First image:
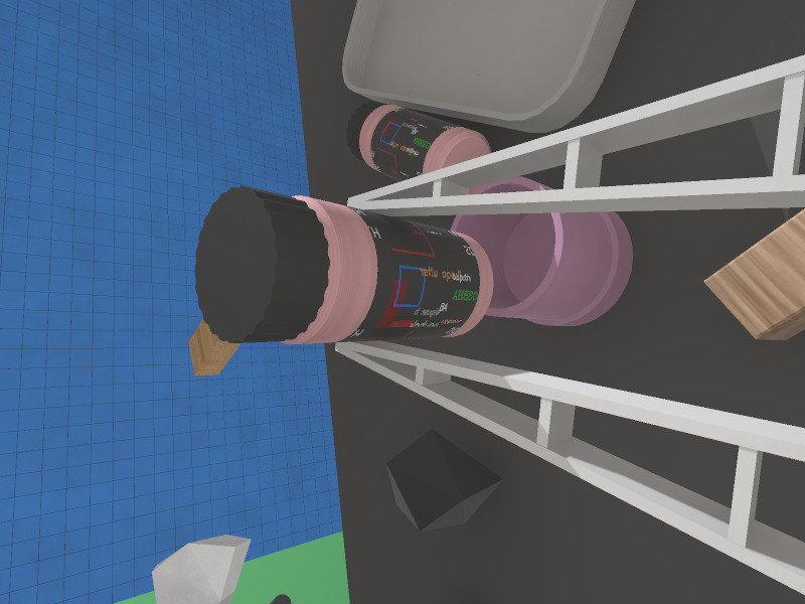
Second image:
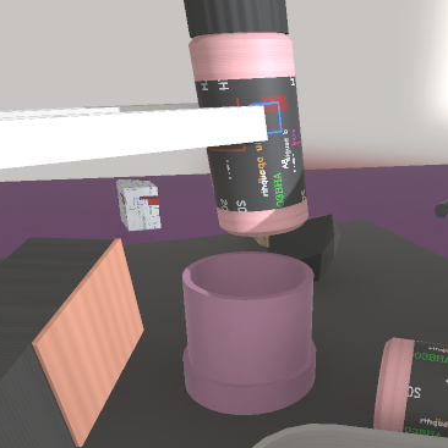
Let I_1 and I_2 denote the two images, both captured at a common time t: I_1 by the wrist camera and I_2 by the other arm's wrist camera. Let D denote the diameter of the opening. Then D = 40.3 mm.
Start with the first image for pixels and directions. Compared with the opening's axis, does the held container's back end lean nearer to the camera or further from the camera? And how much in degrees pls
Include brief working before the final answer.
Leading end at [451, 284]
50 mm back along its center line: [327, 273]
If it were straight, that would be at [313, 267]
The difference has a component of 13.7 px nearer to the camera
At about 2.29 px/mm, that's 13.7 / 2.29 = 6.0 mm
Its back end leans asin(6.0 / 50) = 7° that way, so its leading end points further from the camera
Final answer: 7 degrees nearer

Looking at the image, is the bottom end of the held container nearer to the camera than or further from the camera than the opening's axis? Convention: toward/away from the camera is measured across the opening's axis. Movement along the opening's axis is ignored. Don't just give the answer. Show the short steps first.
The first image: leading end at [451, 284], opening at [498, 246]
The second image: leading end at [265, 224], opening at [249, 272]
Let g be the gap along the axis, d the offset away from the first image's camera, and s the offset downward in the first image
s ≈ 14.5 mm
In the first image it looks 11.2 mm out along the axis: 0.61 g + 0.79 d - 0.06 s = 11.2
In the second image it looks 17.9 mm out along the axis: 0.93 g - 0.03 d + 0.38 s = 17.9
Solving: g = 13.5 mm, d = 4.9 mm
Final answer: further

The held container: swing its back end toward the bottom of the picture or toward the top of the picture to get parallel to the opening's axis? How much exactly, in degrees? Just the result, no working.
1 degree up
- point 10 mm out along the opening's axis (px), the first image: [478, 241]
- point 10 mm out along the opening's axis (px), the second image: [249, 246]
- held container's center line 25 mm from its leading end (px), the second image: [256, 155]
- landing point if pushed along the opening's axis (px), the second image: [265, 258]
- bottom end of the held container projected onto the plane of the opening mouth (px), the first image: [478, 288]
